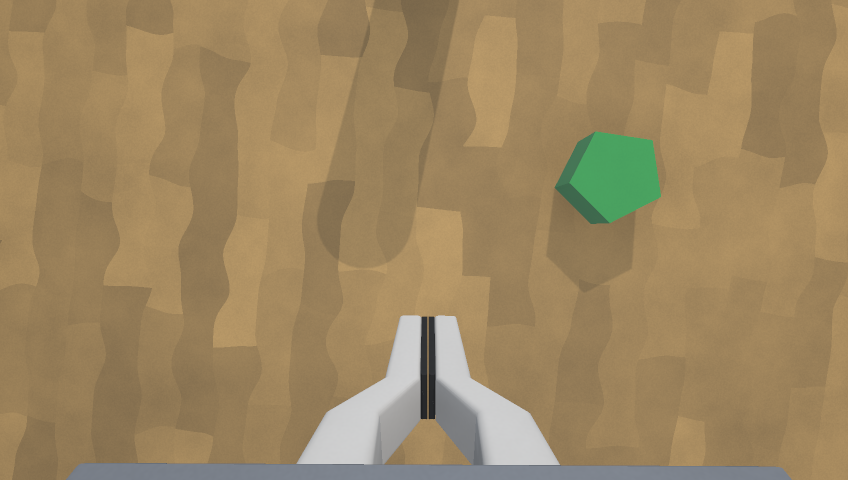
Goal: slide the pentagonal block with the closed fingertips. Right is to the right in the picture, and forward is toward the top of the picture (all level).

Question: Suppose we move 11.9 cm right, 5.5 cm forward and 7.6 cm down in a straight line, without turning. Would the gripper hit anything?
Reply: No
